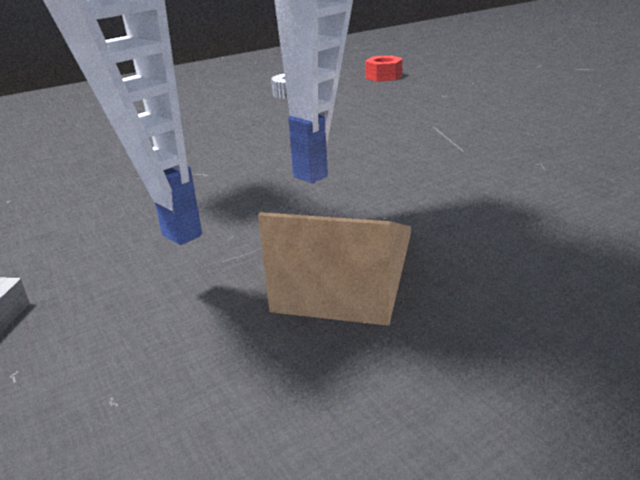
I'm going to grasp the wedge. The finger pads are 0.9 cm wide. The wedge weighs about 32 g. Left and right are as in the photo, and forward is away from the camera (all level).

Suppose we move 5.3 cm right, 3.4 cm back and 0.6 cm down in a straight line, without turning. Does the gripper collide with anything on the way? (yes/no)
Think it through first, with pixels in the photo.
Path of the gripper's tip: (252, 203) to (405, 258)
Height above the table: 2.4 cm to 1.8 cm
After 2.8 cm, a finger hits the wedge at (263, 257).
Answer: yes
